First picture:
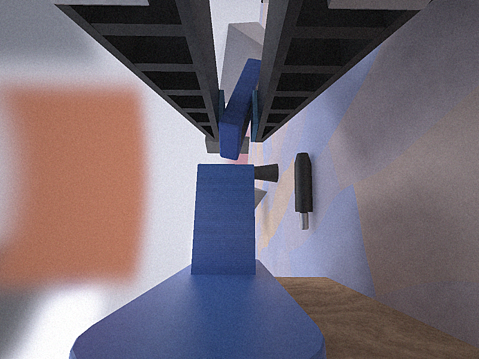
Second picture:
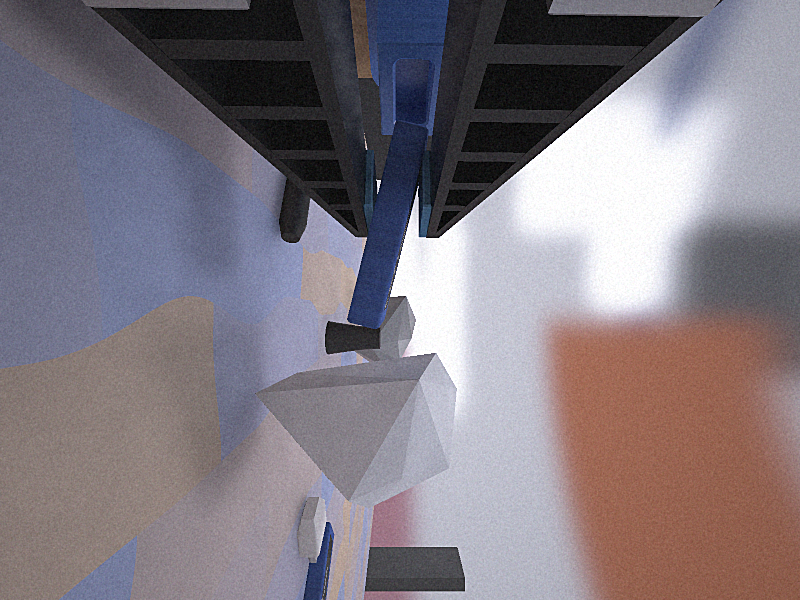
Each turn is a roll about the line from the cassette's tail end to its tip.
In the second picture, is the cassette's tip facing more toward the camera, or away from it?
away
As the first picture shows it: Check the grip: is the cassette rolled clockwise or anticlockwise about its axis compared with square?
clockwise
